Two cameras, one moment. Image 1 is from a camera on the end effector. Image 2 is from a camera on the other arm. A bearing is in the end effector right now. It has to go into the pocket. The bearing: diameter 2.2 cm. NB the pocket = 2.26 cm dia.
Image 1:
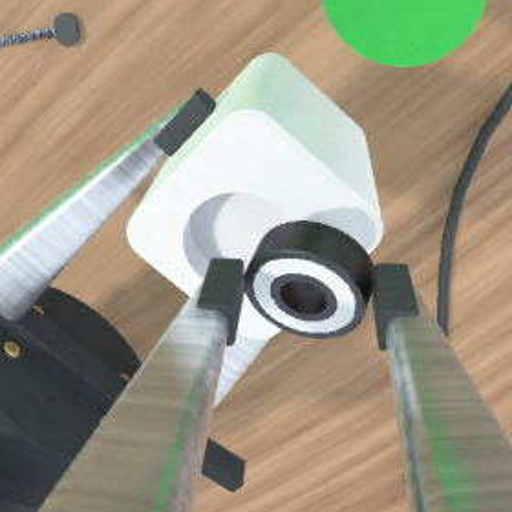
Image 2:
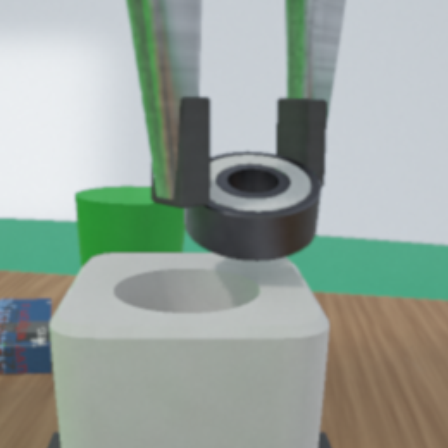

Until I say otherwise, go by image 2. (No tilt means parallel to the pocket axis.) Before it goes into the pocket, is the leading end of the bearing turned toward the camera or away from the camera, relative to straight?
away
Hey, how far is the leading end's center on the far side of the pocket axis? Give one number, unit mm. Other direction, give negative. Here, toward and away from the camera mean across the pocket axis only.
10.6
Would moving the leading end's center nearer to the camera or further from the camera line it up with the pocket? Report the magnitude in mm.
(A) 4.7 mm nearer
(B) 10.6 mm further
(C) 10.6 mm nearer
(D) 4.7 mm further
C
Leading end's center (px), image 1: (315, 267)
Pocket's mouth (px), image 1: (239, 245)
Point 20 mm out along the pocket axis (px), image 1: (226, 300)
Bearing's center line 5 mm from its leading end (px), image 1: (307, 286)
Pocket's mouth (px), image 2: (186, 288)
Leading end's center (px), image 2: (251, 222)
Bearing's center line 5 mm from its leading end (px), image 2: (252, 196)
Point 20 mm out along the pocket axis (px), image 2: (186, 157)
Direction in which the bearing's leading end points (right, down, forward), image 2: [0.01, 0.80, 0.60]
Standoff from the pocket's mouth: 8.2 mm
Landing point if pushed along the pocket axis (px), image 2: (249, 270)
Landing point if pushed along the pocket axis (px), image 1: (315, 246)
